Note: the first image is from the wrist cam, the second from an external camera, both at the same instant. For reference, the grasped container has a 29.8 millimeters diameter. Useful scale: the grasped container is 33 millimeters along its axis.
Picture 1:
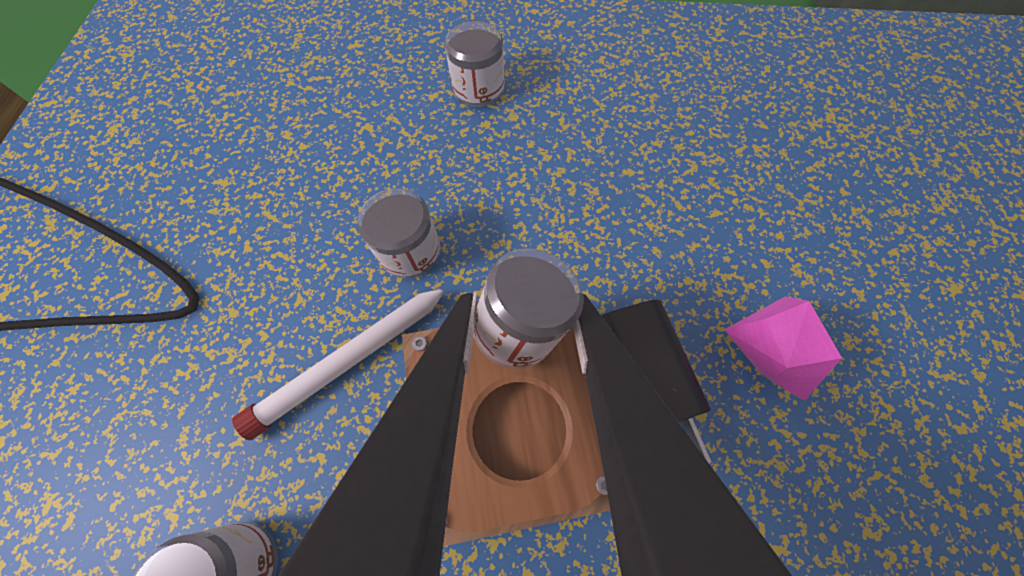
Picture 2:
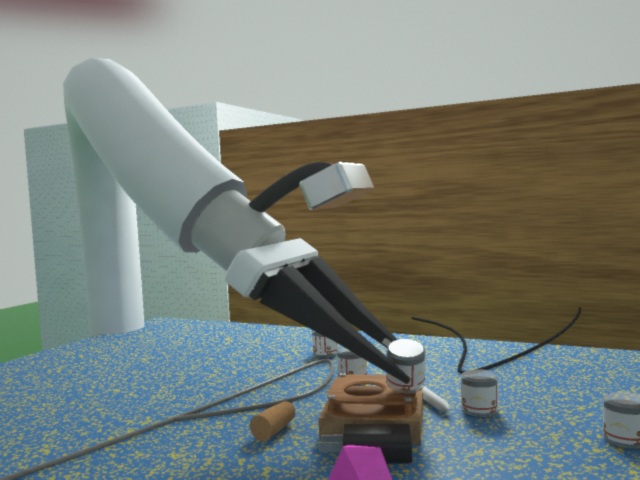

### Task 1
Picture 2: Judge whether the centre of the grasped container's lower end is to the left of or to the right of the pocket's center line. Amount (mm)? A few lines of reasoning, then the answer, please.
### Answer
Leading end at (405, 384), pocket at (364, 388)
Gap along the axis ≈ 5.2 mm
Pushed straight in, it lands at (405, 390)
Its miss has a component of 41.2 px right
Scale that way ≈ 1.27 px/mm
Offset = 41.2 / 1.27 = 32.4 mm
=> Right, 32.4 mm
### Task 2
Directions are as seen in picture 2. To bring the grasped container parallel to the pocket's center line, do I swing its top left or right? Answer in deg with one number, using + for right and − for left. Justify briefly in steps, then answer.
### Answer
Leading end at (405, 384)
30 mm back along its center line: (405, 350)
If it were straight, that would be at (403, 346)
The difference has a component of 1.6 px right
At about 1.31 px/mm, that's 1.6 / 1.31 = 1.2 mm
Its top leans asin(1.2 / 30) = 2° that way, so its leading end points left
=> -2
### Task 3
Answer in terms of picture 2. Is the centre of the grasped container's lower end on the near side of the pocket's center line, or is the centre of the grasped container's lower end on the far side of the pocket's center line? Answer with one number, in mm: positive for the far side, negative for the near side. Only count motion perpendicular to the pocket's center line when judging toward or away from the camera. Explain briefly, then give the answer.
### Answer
Leading end at (405, 384), pocket at (364, 388)
Gap along the axis ≈ 5.2 mm
Pushed straight in, it lands at (405, 390)
Its miss has a component of 3.1 px to the near side
Scale that way ≈ 0.43 px/mm
Offset = 3.1 / 0.43 = 7.2 mm
=> -7.2
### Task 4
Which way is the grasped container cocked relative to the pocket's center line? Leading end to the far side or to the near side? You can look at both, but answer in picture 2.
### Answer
Far side
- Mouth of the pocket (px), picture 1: (519, 428)
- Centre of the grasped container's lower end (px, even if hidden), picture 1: (512, 330)
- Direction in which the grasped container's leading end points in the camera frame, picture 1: [-0.23, 0.47, 0.85]
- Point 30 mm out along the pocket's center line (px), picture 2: (362, 351)
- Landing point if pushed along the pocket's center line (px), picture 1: (512, 334)
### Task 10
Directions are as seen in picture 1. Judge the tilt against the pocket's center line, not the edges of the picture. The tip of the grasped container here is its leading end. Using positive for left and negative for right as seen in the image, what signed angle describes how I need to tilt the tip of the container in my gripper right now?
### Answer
-14°
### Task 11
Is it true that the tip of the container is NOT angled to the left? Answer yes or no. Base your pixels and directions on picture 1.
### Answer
no
